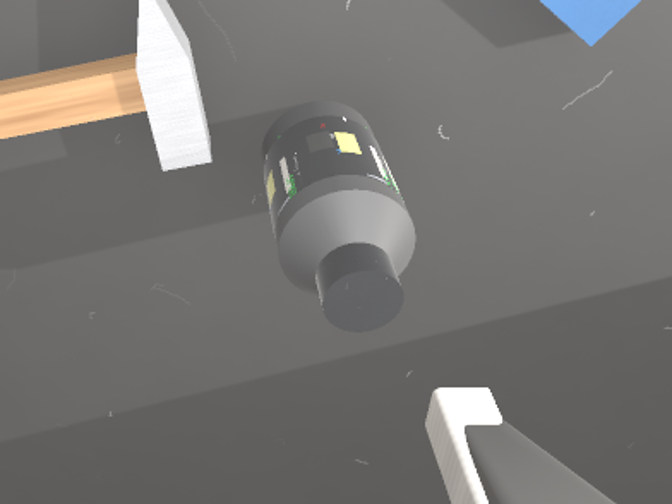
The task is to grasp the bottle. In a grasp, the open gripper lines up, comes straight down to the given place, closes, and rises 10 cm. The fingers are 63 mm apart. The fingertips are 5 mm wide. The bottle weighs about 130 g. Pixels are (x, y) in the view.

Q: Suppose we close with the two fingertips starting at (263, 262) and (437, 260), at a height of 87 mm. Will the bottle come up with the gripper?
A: Yes
